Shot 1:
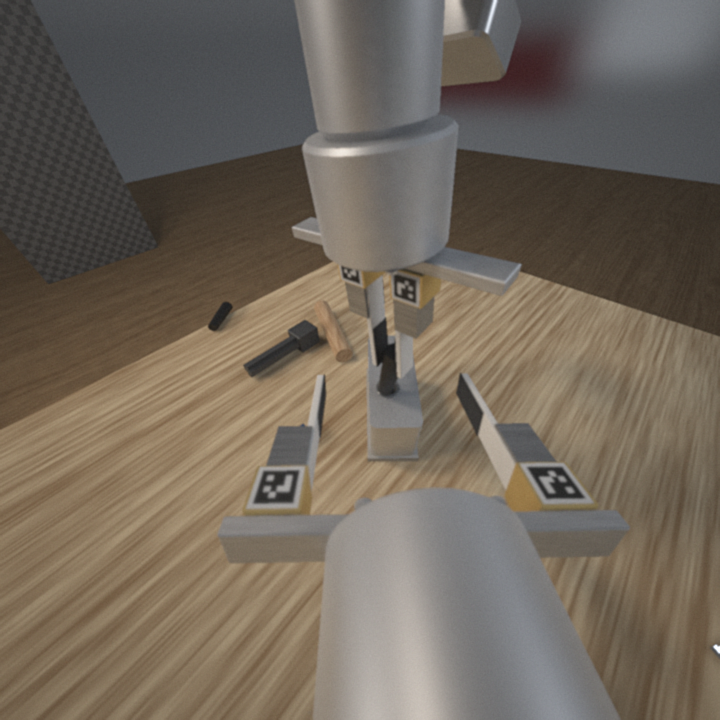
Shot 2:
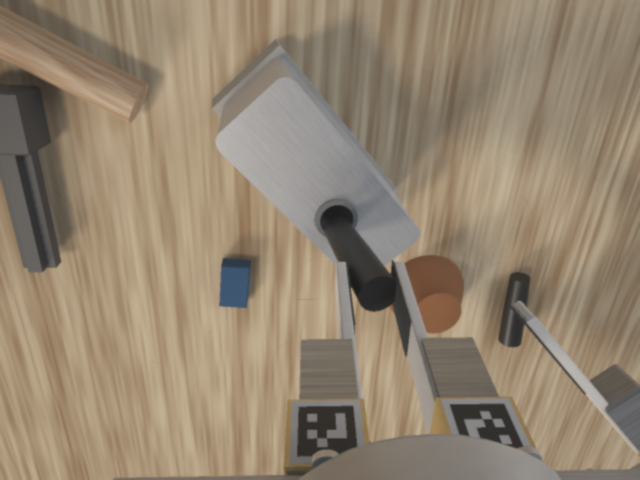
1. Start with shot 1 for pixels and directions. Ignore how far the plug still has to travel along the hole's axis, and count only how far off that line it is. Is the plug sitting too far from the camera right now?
No
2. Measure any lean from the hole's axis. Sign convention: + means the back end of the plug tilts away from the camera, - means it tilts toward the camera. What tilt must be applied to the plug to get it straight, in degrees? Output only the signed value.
+4
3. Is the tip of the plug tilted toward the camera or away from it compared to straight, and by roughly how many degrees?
Away from the camera, 4°
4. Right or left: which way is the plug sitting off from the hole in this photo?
left
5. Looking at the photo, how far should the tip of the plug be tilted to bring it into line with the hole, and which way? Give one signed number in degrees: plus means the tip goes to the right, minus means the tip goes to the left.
6°
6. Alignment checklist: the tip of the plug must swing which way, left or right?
right
